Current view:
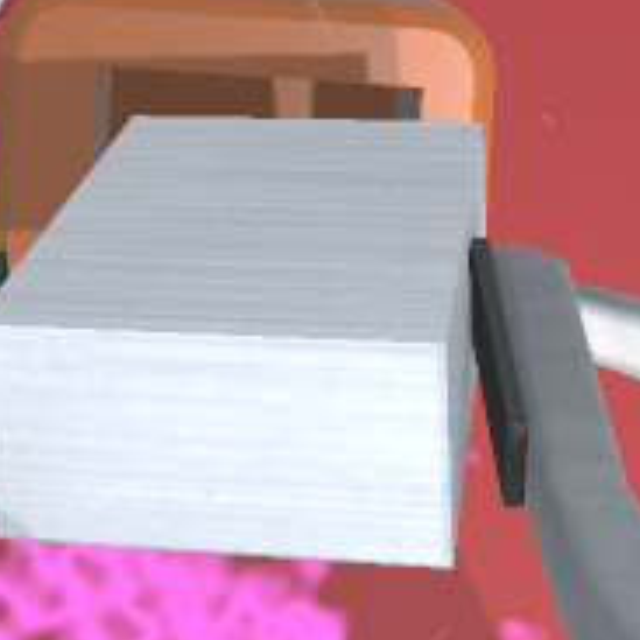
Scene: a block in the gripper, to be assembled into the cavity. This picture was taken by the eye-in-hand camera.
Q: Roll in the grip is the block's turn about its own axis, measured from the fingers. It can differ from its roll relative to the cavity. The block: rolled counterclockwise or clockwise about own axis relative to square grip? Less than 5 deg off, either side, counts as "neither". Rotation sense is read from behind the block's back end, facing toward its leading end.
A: neither

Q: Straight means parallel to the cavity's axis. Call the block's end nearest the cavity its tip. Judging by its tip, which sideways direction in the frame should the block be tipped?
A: Left

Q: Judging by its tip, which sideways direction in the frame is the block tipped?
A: Right

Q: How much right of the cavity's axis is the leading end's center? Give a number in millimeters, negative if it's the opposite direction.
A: +3.4

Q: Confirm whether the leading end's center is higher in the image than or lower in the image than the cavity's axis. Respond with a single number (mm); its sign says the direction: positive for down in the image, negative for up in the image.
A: +0.5

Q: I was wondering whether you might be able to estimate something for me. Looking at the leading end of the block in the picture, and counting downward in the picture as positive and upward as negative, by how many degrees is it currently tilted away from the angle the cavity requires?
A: -9°

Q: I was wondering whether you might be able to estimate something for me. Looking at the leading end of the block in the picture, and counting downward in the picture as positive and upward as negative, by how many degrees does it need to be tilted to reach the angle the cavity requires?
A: +9°

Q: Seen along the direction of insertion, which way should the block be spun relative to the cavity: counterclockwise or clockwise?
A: It should be spun clockwise.

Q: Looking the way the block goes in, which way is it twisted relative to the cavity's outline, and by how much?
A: Counterclockwise, 5°

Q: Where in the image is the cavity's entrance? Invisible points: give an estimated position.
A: (255,157)

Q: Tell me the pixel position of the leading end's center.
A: (308,198)

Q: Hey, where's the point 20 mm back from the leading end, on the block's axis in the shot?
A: (258,320)

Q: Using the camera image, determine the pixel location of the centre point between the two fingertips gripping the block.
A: (238,281)

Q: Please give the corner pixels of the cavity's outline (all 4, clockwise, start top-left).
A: (99,65), (422,87), (412,249), (88,227)

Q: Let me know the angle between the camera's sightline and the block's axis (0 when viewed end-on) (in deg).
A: 22

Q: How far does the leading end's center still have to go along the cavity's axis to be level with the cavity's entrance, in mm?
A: Can't tell exactly from nearly end-on: roughly 0 to 16 mm. A side view would help.

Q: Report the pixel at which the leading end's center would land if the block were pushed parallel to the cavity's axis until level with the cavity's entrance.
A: (300,164)

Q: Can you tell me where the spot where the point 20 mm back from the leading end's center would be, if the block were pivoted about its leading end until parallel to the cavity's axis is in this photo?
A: (324,266)
